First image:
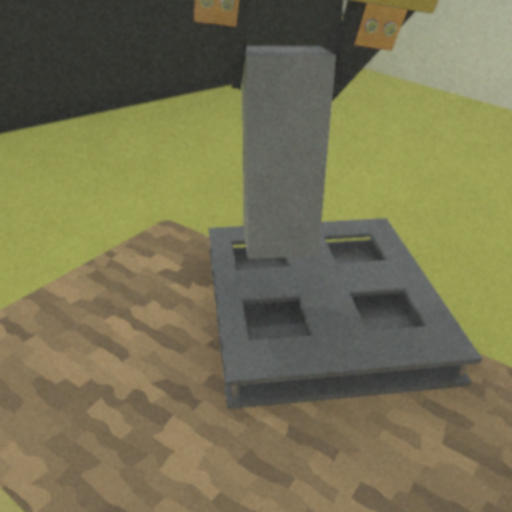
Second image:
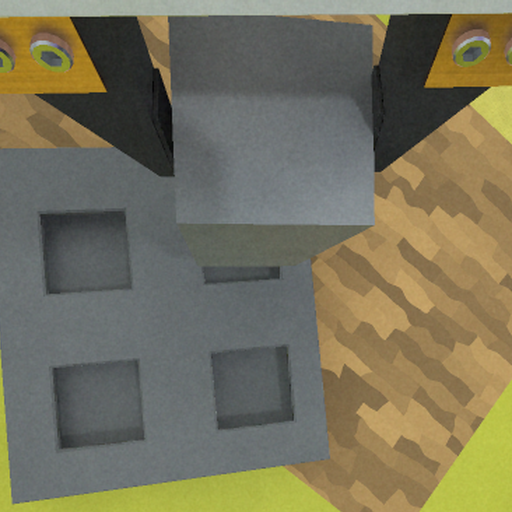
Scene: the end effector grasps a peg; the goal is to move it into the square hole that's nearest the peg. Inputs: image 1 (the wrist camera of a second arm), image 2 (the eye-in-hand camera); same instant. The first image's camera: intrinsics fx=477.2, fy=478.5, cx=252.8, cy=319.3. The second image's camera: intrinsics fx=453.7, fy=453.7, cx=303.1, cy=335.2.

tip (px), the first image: (279, 241)
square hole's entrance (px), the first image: (275, 316)
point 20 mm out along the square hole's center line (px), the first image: (277, 290)
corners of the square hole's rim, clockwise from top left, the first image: (242, 299), (299, 295), (312, 334), (249, 339)
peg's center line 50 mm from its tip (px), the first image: (282, 150)
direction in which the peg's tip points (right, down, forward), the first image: [0.00, 0.82, 0.57]
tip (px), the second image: (245, 217)
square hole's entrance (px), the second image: (239, 243)
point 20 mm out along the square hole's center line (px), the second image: (241, 232)
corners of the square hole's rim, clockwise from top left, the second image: (197, 207), (273, 204), (280, 278), (204, 283)
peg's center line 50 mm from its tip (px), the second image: (256, 183)
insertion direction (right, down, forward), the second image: [-0.18, 0.05, 0.98]
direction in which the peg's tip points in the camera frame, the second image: [-0.19, -0.07, 0.98]
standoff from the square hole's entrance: 52.3 mm
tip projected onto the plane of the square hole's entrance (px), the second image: (240, 249)
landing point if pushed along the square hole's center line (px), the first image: (275, 313)

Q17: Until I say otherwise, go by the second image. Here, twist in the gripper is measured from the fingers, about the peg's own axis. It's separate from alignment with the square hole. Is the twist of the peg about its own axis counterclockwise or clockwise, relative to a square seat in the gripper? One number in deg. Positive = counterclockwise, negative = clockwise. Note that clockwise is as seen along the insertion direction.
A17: -1

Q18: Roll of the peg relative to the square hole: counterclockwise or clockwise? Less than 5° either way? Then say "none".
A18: none

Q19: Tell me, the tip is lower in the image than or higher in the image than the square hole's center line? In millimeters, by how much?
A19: lower, 2.9 mm

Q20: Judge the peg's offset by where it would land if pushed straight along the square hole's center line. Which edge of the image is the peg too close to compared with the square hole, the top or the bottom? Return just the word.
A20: bottom

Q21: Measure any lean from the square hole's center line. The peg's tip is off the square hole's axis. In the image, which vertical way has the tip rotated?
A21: Up

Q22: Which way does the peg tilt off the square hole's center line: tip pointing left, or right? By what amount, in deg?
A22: left, 1°
